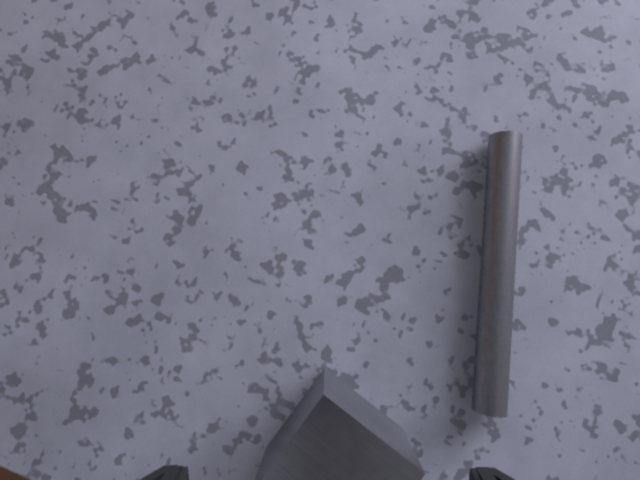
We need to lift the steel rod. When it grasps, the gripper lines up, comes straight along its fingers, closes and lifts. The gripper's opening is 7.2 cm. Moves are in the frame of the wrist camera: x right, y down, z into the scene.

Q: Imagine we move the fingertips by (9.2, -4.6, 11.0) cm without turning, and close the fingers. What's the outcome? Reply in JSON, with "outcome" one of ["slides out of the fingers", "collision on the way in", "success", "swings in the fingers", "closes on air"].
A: {"outcome": "success"}

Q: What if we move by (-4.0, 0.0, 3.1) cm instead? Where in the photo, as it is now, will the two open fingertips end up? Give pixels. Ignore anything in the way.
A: (100, 420) and (314, 421)
